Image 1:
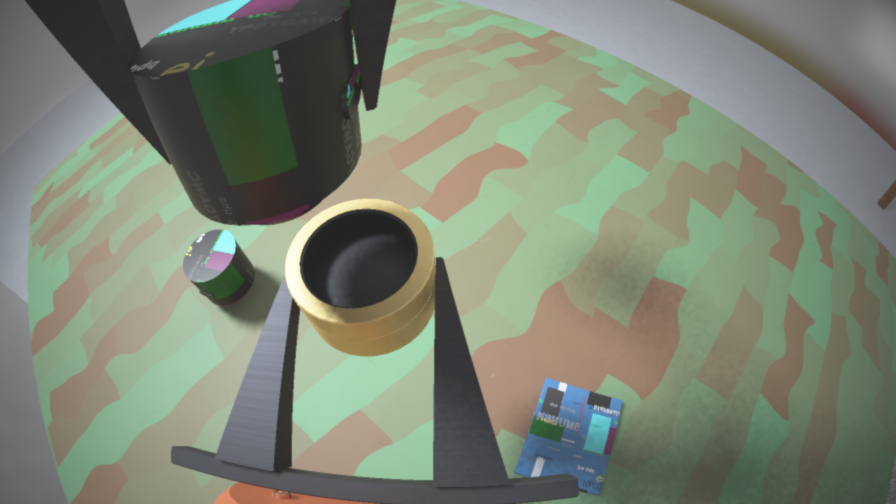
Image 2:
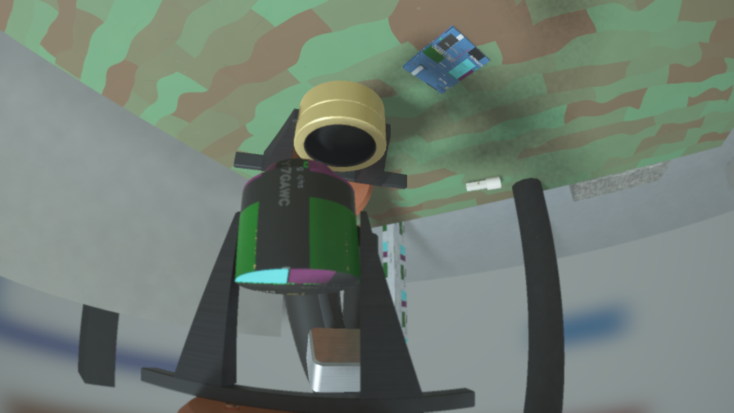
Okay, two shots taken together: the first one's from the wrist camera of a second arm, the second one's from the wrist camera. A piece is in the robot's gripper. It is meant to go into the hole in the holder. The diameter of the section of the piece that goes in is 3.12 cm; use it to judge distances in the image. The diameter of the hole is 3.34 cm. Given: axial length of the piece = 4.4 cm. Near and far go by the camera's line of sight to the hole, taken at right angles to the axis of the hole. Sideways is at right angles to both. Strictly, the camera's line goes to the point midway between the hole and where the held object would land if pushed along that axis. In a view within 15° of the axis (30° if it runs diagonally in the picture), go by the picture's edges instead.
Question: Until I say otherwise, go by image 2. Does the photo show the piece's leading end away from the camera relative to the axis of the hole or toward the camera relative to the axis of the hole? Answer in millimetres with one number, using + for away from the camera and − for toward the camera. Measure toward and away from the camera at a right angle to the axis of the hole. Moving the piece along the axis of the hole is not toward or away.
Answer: -8.0
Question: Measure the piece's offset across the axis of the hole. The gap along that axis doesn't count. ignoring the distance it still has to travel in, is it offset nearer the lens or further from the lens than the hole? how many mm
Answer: nearer the lens, 8.0 mm
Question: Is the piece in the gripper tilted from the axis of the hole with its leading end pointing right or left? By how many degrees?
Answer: Left, 4.0 degrees
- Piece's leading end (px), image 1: (279, 182)
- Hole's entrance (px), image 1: (357, 253)
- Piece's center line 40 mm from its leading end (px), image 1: (241, 39)
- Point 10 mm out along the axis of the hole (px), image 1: (350, 231)
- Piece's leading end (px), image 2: (299, 178)
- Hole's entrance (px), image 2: (339, 147)
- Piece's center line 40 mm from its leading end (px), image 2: (298, 273)
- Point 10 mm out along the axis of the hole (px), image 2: (339, 165)
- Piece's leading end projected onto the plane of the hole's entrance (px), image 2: (304, 134)
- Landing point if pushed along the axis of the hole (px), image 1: (304, 237)
